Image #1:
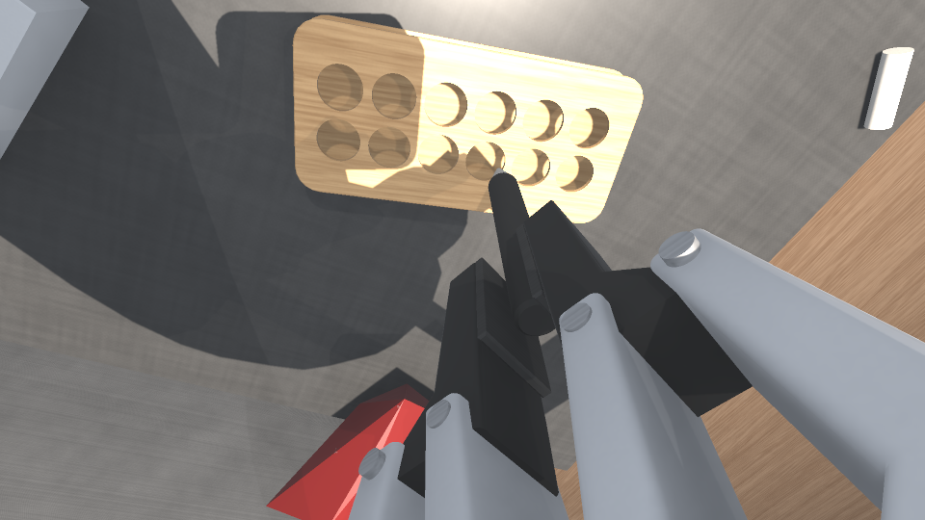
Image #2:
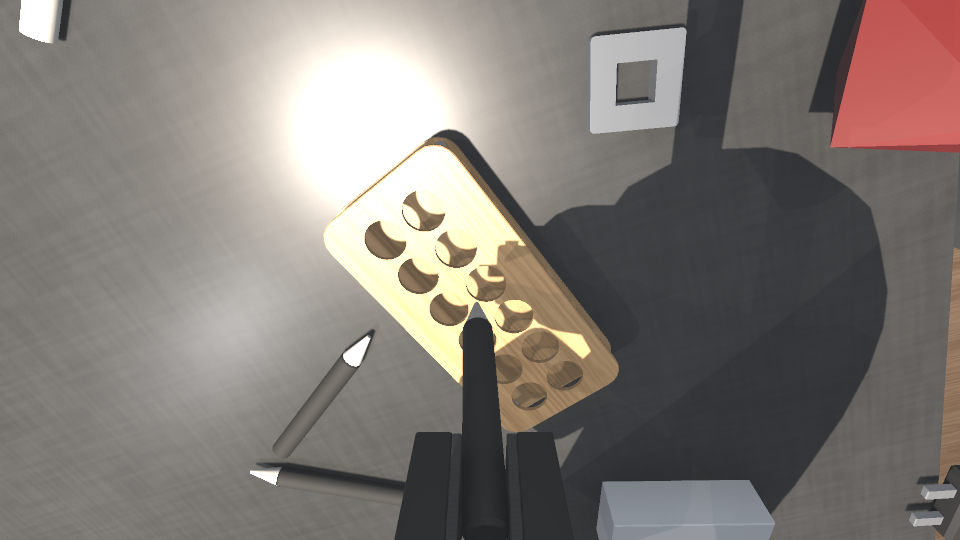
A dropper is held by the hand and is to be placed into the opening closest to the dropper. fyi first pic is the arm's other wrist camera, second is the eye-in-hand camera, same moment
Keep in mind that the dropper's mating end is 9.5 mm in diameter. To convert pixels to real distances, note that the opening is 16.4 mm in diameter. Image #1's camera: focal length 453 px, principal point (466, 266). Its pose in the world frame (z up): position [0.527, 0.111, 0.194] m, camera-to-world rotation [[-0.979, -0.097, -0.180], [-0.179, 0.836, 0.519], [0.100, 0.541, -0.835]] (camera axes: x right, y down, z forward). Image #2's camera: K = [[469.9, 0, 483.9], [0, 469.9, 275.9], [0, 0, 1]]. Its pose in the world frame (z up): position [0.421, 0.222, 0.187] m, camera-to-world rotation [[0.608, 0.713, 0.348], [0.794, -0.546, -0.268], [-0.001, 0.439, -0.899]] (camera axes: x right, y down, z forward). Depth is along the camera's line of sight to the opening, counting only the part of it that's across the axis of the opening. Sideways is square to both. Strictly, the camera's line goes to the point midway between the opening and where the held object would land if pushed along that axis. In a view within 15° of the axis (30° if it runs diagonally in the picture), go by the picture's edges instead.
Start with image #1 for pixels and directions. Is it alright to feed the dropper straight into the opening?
No. Tilt the dropper's tail end 3° right and 2° farther from the camera, pivoting on its tip. Shift the dropper 3.4 mm left. Then guide it straight in.
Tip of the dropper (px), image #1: (498, 170)
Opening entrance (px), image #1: (485, 161)
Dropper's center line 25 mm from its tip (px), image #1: (505, 196)
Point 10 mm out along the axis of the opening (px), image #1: (489, 170)
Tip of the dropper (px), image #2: (476, 304)
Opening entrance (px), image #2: (486, 284)
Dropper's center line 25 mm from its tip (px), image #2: (478, 345)
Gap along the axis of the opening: 16.4 mm
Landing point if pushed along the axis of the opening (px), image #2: (477, 284)
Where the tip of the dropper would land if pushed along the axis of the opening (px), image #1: (492, 155)
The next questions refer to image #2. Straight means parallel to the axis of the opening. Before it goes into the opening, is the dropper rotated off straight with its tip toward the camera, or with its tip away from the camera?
It's rotated with its tip toward the camera.
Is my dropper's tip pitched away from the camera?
No.
